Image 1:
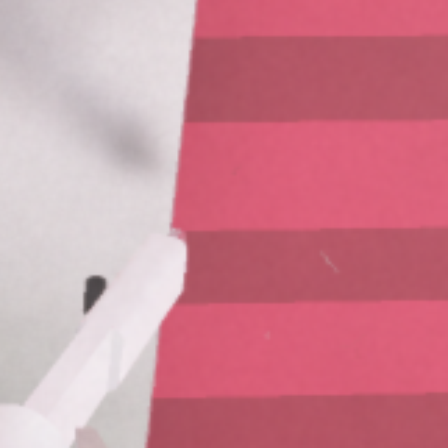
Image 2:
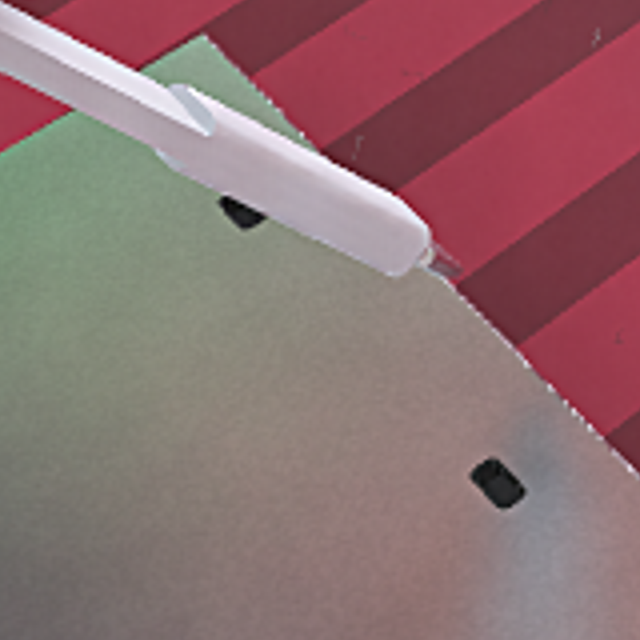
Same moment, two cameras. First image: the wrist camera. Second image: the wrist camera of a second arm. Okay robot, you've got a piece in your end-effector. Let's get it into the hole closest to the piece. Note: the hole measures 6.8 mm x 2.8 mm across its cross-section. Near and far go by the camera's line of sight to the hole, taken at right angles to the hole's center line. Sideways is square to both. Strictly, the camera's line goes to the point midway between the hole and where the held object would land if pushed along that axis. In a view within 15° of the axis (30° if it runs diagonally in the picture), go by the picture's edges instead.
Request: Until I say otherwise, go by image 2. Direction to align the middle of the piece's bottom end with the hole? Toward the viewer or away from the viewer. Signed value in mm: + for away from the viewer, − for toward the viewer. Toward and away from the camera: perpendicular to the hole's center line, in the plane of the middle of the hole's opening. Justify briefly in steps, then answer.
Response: Image 2: tip at (452, 266), hole at (497, 483)
Image 1: tip at (180, 241), hole at (94, 296)
Let g be the gap along the axis, d the offset away from image 2's camera, and s the offset to the right in image 2
s ≈ 8.1 mm
In image 2 it looks 22.2 mm out along the axis: 0.67 g + 0.74 d - 0.02 s = 22.2
In image 1 it looks -6.3 mm out along the axis: 0.5 g - 0.82 d + 0.27 s = -6.3
Solving: g = 13.1 mm, d = 18.3 mm
Answer: -18.3

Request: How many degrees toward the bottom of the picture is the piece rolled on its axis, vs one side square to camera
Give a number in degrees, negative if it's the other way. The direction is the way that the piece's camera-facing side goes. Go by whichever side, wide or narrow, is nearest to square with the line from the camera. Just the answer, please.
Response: +13

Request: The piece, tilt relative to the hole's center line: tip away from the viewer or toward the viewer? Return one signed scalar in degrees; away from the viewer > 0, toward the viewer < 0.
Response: +3

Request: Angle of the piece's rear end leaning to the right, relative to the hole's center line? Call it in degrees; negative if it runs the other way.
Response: -23

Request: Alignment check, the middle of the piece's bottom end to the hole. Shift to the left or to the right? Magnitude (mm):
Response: left, 8.1 mm
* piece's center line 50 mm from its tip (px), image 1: (57, 413)
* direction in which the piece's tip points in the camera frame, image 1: [0.35, -0.45, 0.82]
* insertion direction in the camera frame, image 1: [-0.05, -0.52, 0.85]
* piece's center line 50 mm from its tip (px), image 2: (45, 58)
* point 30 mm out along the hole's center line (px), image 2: (378, 307)
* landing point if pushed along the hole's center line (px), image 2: (498, 341)
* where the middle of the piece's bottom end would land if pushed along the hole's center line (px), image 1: (170, 202)
